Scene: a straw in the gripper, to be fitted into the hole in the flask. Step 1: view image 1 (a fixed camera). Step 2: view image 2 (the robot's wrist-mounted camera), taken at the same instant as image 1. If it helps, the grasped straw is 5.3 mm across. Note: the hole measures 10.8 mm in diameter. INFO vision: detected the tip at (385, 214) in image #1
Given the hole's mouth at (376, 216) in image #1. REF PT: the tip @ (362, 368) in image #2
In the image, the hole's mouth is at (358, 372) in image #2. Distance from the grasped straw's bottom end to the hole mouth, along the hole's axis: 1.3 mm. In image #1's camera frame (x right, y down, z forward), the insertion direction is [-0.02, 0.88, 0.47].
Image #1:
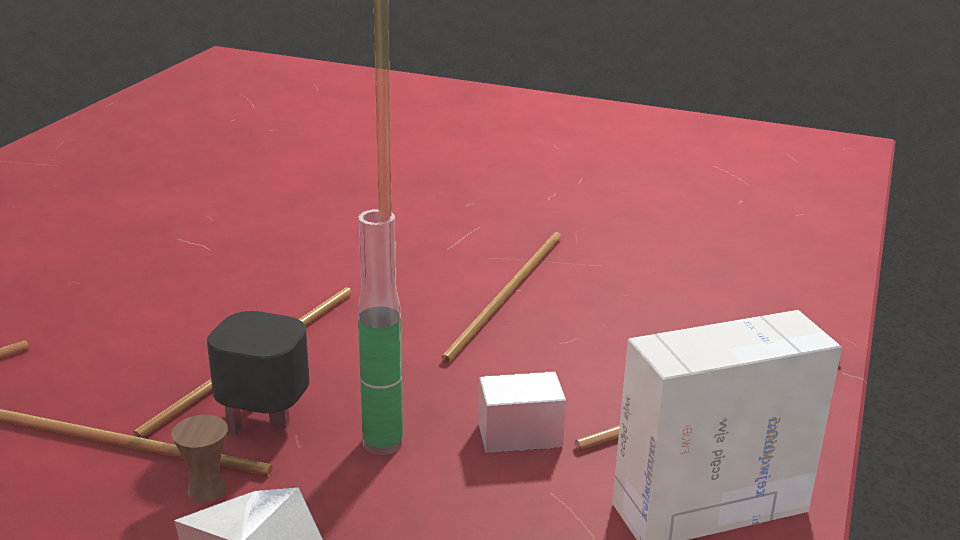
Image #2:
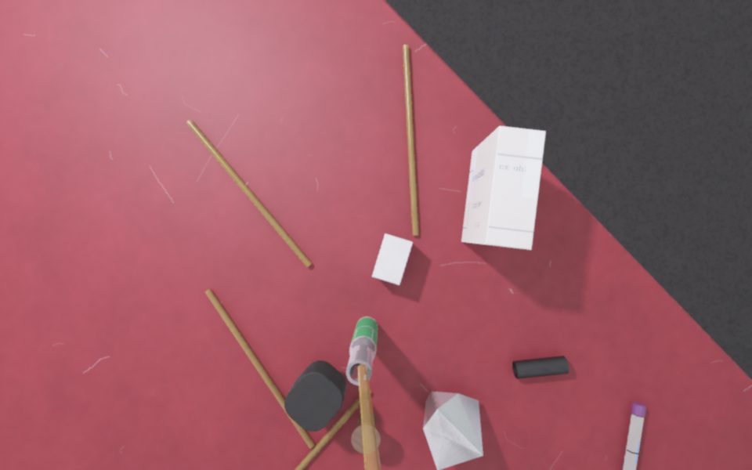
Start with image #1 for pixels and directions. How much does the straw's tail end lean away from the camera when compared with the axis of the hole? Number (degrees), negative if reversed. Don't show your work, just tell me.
-5
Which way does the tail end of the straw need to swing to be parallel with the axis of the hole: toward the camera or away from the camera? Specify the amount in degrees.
Away, 5°
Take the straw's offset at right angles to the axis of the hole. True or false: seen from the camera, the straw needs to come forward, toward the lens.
False
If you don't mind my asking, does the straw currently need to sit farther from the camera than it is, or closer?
farther
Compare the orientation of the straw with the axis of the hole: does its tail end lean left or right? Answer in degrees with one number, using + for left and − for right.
0
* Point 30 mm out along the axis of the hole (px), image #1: (374, 147)
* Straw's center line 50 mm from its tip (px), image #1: (382, 99)
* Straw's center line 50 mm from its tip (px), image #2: (366, 409)
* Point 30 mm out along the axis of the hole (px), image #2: (355, 393)
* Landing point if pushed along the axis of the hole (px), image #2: (362, 367)
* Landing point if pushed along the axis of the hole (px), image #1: (385, 217)
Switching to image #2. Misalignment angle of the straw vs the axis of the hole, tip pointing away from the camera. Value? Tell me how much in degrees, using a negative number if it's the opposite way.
-1
